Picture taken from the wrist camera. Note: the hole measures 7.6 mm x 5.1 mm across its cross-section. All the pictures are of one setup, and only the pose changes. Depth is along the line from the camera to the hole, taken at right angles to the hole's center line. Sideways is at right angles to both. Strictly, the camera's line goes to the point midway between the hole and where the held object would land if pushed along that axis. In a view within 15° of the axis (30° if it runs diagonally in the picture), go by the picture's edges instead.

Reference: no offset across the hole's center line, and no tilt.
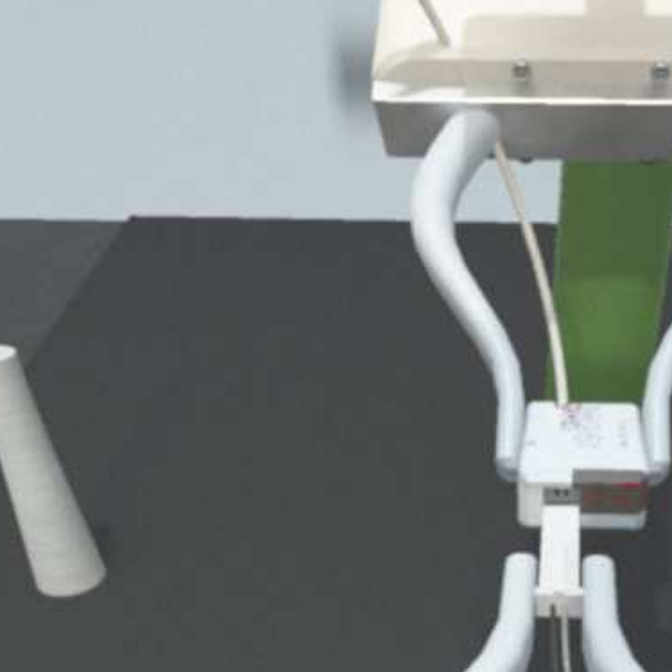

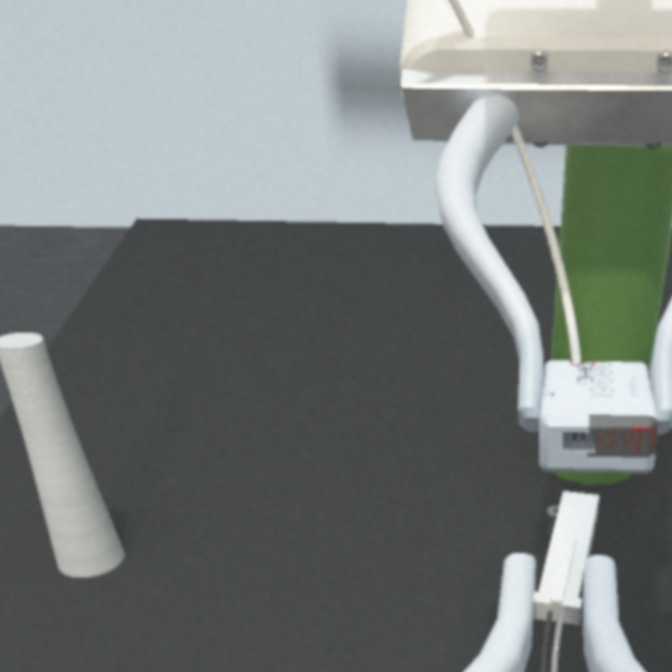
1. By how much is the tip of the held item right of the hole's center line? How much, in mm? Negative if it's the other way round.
0.2

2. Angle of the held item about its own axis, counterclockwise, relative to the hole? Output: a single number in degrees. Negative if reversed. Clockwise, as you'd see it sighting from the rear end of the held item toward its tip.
0

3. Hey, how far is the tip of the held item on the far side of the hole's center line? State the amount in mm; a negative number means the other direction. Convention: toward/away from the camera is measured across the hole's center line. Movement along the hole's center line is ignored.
-2.2

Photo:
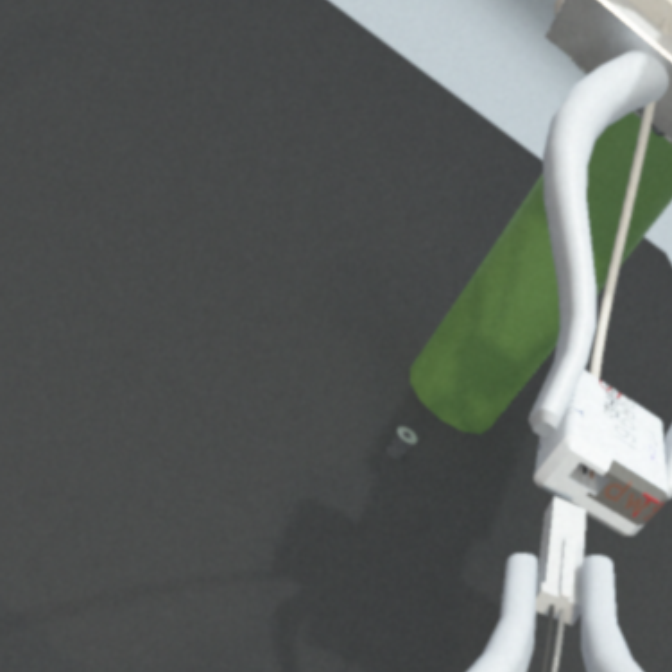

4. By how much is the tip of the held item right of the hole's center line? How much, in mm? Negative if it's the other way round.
-4.3

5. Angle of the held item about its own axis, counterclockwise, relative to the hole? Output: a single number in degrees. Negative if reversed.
8

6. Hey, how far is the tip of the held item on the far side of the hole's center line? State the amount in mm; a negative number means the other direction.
0.3

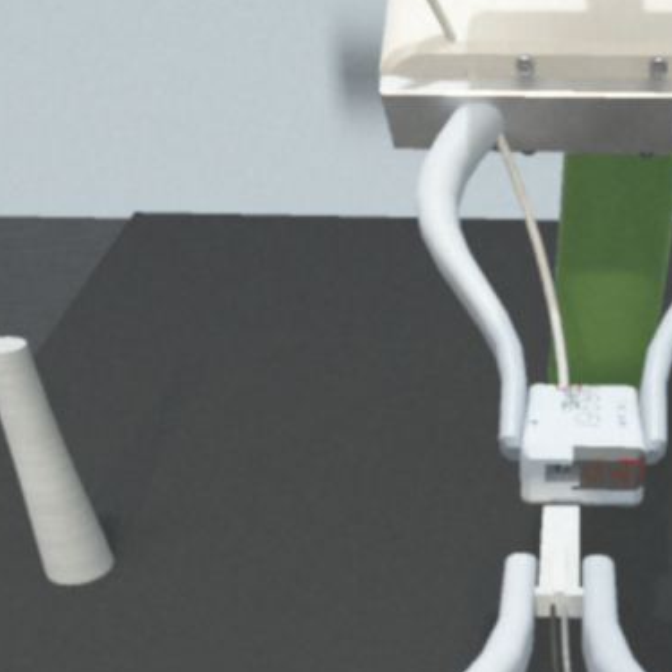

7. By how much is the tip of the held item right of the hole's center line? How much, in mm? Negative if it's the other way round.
0.0

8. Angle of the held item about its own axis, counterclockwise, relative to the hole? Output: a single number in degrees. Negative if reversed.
0

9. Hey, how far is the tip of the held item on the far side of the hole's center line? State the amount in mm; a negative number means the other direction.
0.3

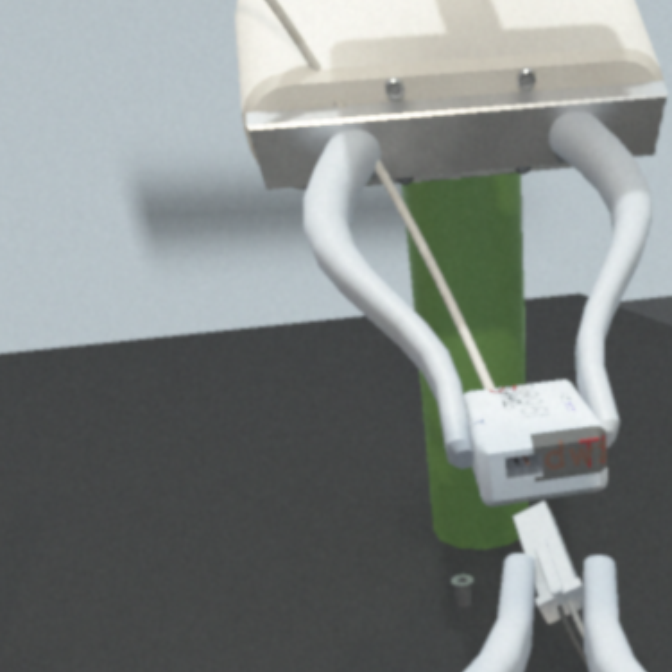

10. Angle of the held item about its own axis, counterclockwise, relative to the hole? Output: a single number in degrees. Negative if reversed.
21

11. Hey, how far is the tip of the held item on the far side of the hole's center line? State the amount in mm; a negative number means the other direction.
7.4

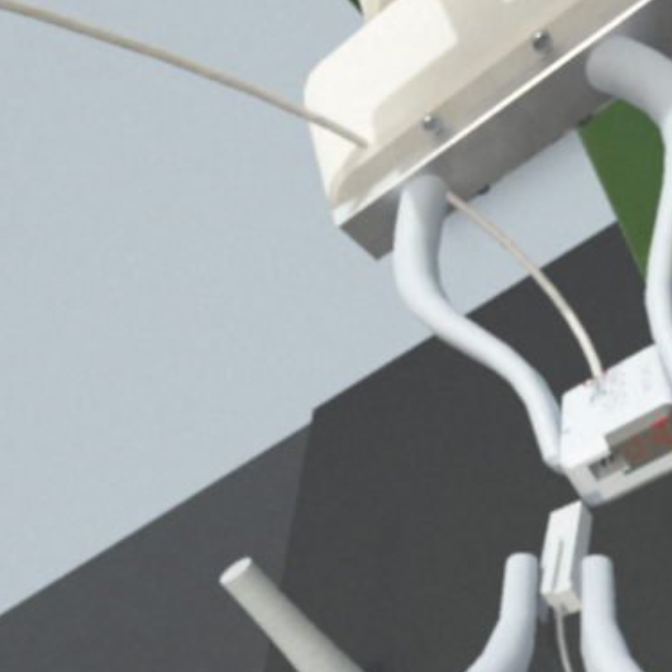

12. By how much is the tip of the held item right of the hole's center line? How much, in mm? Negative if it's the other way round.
-7.8

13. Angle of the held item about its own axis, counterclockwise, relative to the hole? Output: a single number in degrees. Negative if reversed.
-1

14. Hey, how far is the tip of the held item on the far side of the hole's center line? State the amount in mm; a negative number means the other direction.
3.8

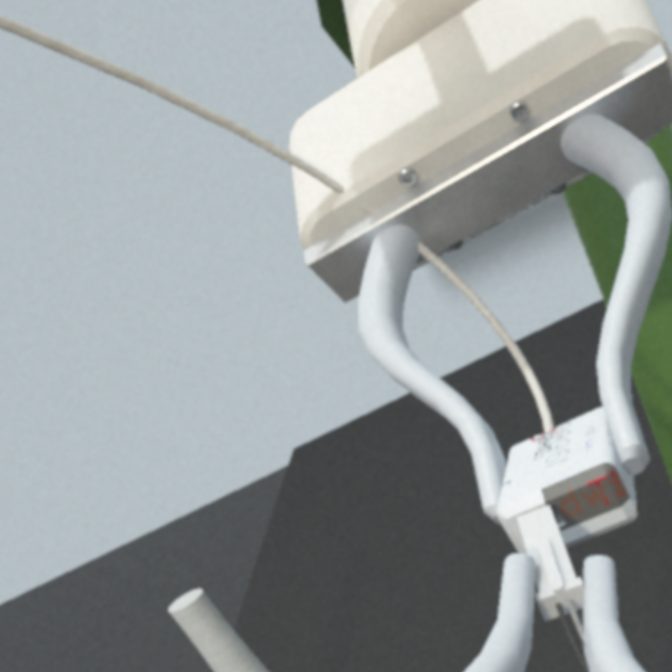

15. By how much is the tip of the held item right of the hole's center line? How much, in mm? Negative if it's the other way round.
-1.6

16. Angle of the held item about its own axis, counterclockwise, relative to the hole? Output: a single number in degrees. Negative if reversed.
-8

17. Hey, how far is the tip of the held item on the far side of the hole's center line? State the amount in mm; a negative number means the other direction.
-2.4
